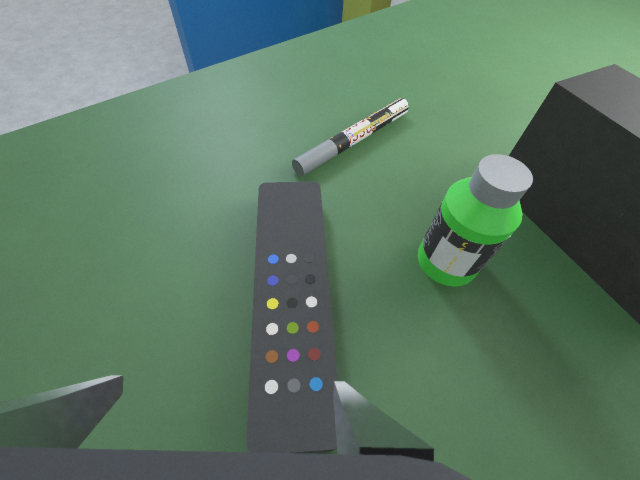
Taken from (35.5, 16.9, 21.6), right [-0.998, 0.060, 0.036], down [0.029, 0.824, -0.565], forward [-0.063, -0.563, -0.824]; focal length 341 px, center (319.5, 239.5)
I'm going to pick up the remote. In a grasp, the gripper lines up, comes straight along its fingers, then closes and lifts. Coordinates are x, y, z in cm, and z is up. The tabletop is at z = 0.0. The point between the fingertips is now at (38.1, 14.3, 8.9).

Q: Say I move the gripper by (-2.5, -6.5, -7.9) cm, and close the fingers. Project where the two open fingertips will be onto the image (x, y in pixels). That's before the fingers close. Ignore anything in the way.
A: (244, 302) and (355, 305)

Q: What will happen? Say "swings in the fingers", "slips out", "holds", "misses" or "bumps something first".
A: holds

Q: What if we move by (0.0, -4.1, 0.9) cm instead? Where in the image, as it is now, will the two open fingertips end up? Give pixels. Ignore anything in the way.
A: (141, 267) and (326, 273)

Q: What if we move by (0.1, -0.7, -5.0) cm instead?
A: (170, 391) and (322, 395)

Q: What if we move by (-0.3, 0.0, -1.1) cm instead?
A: (145, 391) and (340, 396)

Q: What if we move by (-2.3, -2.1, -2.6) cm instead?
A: (216, 343) and (377, 347)

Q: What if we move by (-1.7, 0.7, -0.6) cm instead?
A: (174, 405) and (381, 410)

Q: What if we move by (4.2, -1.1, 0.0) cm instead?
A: (7, 358) and (213, 363)

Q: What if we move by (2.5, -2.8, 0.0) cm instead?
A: (74, 309) and (263, 315)
